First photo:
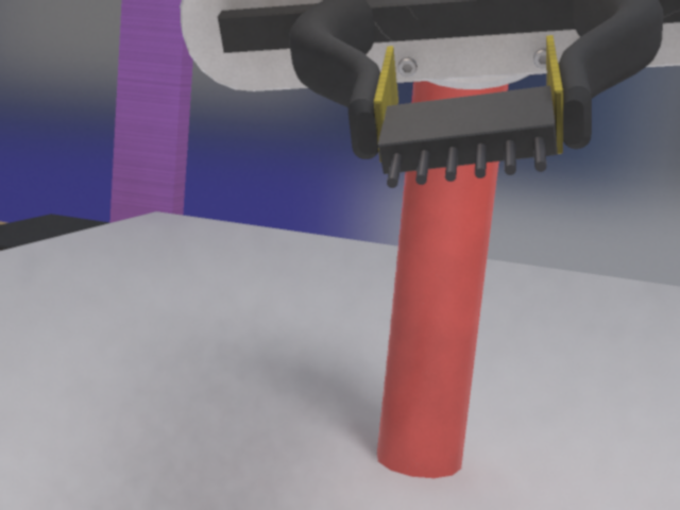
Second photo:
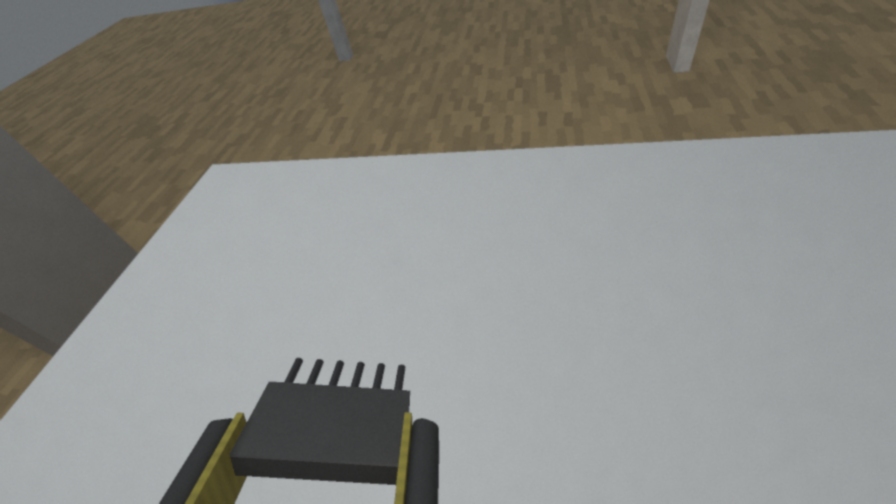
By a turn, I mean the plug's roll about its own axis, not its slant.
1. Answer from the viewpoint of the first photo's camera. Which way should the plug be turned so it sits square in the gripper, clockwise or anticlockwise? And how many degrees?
4.4° clockwise

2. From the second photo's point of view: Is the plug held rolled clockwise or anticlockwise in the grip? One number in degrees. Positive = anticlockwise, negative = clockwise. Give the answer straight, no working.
-4.4

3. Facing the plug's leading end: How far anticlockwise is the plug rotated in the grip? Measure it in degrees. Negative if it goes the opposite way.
4.4
